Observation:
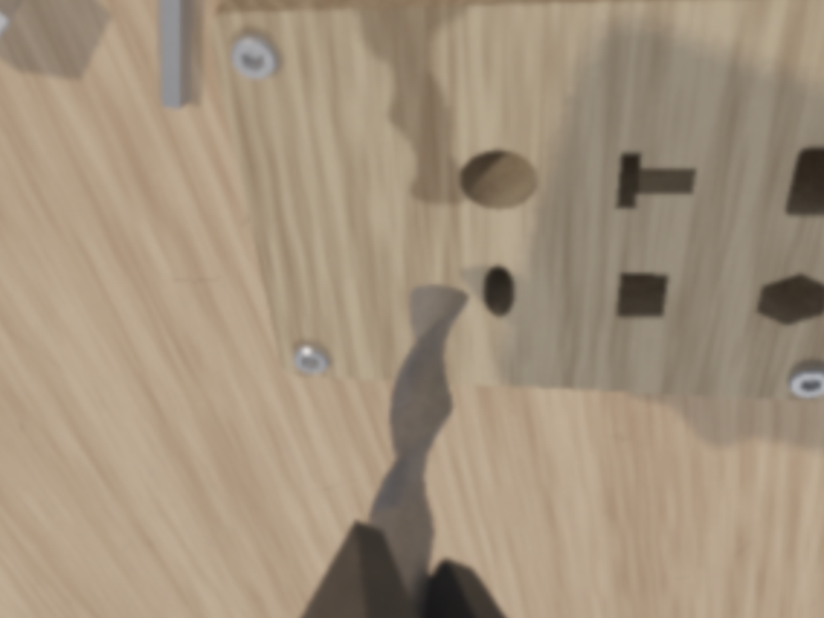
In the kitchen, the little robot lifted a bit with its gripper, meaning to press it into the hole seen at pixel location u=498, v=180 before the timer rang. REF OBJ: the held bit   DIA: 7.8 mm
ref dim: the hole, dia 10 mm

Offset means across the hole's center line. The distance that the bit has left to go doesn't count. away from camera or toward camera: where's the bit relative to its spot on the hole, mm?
away from camera, 10 mm
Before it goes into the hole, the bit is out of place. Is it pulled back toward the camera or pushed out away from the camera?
Pushed out
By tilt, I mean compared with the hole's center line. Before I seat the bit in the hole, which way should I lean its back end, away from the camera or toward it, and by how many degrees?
Away from the camera, by 3.0 degrees.
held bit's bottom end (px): [440, 295]
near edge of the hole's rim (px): [503, 150]
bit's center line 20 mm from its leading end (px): [421, 407]
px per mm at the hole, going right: 7.8
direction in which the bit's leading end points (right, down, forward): [0.21, -0.78, 0.59]
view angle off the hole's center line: 41.1 deg
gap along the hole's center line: 1.2 cm
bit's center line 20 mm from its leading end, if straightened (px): [421, 412]
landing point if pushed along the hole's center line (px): [450, 231]
